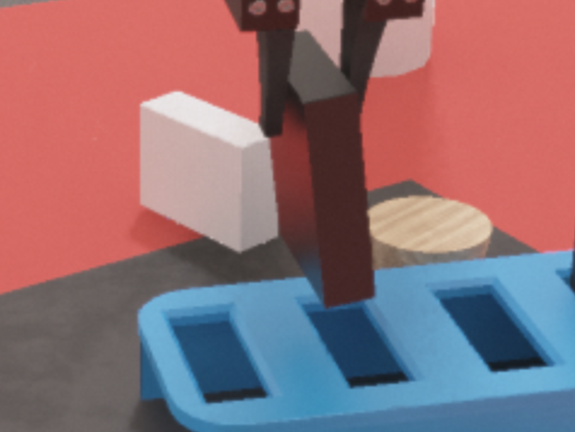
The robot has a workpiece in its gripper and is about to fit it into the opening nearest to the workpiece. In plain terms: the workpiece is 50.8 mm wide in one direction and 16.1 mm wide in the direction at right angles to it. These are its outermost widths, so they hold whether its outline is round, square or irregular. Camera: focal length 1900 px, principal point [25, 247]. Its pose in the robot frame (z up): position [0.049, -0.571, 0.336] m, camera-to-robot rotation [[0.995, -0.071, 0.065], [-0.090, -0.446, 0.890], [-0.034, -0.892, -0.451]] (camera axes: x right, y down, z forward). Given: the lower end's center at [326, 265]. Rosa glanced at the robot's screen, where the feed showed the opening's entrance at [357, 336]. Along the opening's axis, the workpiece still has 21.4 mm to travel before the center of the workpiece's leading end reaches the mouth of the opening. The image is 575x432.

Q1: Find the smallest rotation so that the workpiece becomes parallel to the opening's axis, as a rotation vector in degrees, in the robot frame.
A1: [-1, 8, 0]
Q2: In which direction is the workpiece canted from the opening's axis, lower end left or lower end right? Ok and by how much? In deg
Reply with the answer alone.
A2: right, 7°
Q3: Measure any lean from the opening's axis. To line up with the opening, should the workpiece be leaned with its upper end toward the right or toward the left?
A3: Its upper end should be leaned toward the right.
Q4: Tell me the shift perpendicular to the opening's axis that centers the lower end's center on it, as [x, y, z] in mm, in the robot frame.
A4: [8.6, -8.9, 0.0]
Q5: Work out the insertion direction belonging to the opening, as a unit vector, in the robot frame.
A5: [0.00, 0.00, -1.00]
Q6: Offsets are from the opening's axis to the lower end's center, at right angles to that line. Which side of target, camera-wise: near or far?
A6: Far.
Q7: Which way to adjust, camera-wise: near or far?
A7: Near.
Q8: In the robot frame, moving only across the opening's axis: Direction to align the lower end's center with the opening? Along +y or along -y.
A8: -y
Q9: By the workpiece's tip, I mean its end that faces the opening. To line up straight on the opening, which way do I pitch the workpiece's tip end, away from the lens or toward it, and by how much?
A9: Toward the lens, 3°
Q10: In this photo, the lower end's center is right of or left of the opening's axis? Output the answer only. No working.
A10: left
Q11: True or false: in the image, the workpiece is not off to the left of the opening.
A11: False
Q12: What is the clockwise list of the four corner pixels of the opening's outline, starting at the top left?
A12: [300, 298], [362, 292], [418, 377], [351, 384]
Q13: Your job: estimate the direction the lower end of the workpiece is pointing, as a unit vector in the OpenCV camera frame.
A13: [0.16, 0.87, 0.47]
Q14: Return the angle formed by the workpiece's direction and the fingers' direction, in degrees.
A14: 11°
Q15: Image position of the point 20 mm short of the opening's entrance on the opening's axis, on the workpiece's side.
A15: [360, 280]
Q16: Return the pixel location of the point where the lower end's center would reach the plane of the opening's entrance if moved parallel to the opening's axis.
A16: [323, 325]
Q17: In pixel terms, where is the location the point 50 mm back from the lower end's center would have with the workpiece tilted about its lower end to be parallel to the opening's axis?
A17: [332, 118]
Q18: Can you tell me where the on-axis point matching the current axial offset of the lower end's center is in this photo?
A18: [360, 276]
